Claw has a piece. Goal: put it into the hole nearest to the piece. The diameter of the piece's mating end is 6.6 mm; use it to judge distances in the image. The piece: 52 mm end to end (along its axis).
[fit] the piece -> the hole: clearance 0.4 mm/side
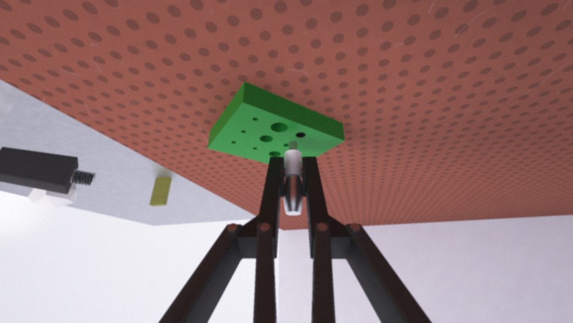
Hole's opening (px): [300, 135]
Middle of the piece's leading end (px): [292, 143]
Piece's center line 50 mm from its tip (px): [293, 209]
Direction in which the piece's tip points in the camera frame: [0.01, -0.88, 0.47]
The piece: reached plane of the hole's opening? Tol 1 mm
No
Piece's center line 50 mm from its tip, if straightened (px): [294, 210]
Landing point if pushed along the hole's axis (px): [292, 135]
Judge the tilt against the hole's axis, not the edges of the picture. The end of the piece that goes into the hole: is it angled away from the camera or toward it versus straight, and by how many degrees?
Away from the camera, 2.9°
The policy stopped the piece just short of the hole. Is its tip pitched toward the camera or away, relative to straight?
Its tip is pitched away from the camera.
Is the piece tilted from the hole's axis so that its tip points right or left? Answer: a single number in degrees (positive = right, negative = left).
0.5
